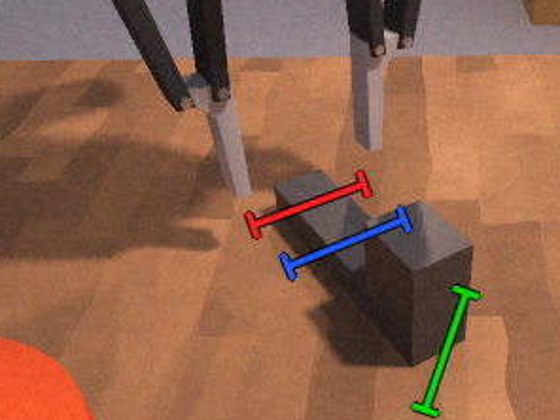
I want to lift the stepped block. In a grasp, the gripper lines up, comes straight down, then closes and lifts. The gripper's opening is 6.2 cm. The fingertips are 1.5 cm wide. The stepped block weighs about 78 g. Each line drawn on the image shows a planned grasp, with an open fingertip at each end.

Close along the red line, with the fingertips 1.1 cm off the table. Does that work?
Yes
